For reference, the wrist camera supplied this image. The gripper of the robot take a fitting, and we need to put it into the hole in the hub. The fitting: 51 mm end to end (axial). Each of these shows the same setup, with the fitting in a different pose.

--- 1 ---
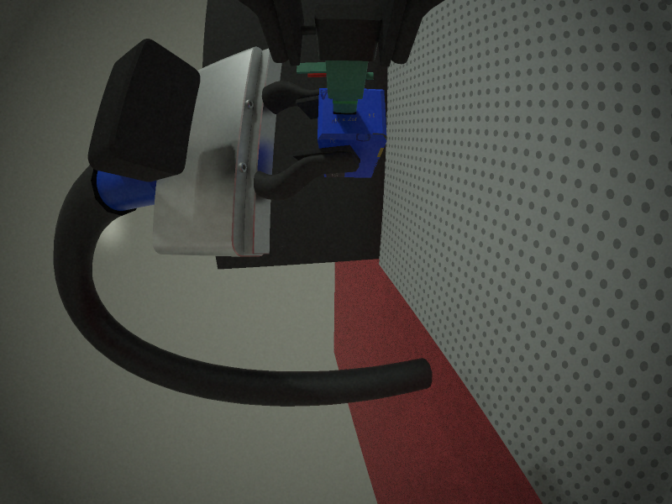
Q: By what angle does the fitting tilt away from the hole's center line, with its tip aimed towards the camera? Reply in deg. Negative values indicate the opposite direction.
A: 0.0
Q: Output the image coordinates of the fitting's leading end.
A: [344, 108]
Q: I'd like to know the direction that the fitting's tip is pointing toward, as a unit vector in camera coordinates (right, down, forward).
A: [0.01, 0.01, 1.00]

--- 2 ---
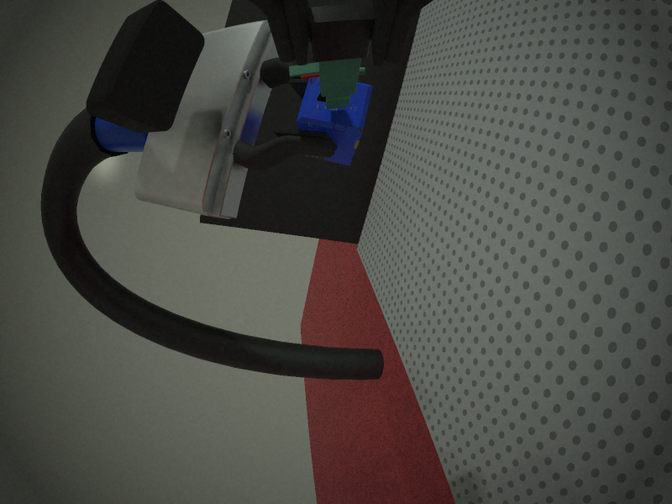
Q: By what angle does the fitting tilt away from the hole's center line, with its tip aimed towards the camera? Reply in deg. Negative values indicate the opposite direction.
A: +1.8
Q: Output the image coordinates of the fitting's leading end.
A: [336, 104]
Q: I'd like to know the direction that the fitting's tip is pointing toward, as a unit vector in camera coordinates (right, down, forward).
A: [-0.01, -0.04, 1.00]

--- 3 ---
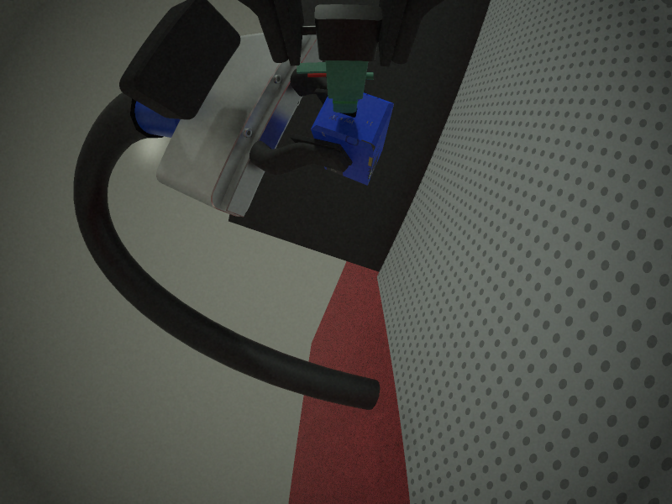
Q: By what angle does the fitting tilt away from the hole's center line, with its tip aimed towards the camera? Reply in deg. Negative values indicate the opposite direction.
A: -0.4
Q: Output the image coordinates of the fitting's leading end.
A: [344, 108]
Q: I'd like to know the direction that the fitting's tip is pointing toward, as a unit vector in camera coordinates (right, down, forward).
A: [0.01, 0.01, 1.00]

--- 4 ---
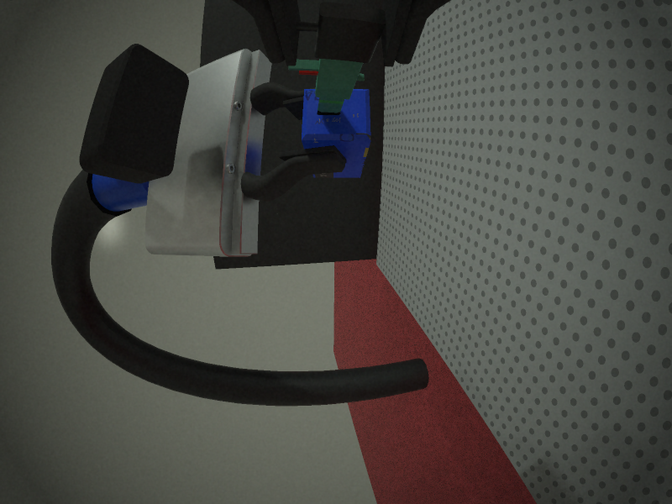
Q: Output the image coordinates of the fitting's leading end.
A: [328, 108]
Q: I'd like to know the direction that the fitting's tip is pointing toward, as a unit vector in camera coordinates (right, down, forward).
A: [-0.14, 0.01, 0.99]

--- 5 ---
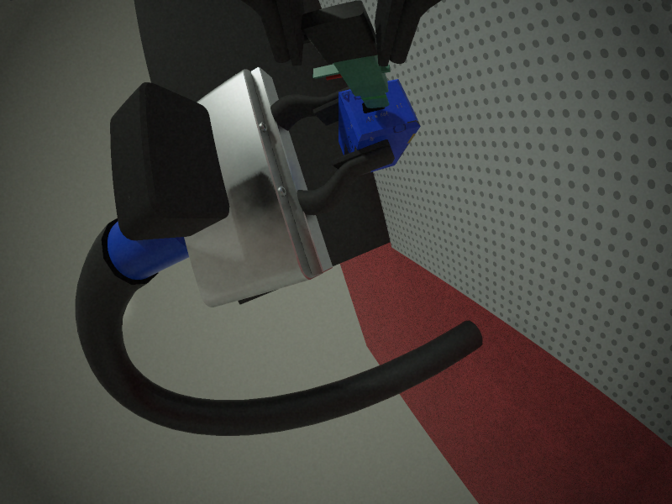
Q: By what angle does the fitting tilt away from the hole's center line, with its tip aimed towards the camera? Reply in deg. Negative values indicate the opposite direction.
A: -6.9
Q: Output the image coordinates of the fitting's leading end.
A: [378, 103]
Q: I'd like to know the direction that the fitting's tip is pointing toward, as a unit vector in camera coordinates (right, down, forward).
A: [0.35, -0.02, 0.94]

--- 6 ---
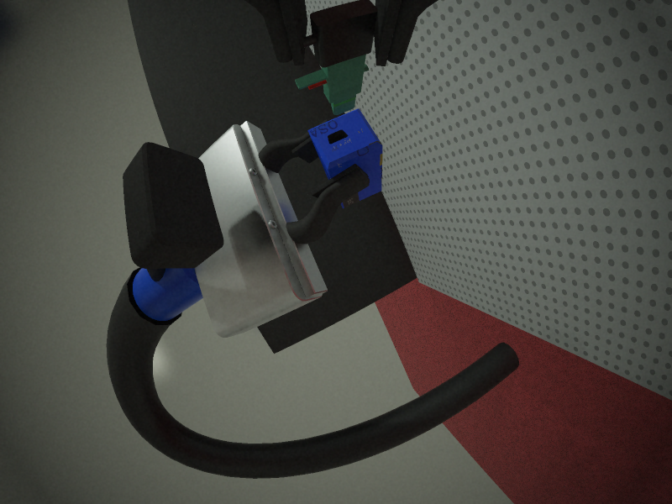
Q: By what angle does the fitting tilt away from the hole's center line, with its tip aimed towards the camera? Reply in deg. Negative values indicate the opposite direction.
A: -10.5
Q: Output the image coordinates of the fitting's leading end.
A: [342, 108]
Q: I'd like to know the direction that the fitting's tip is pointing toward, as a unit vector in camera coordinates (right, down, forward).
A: [0.01, 0.01, 1.00]
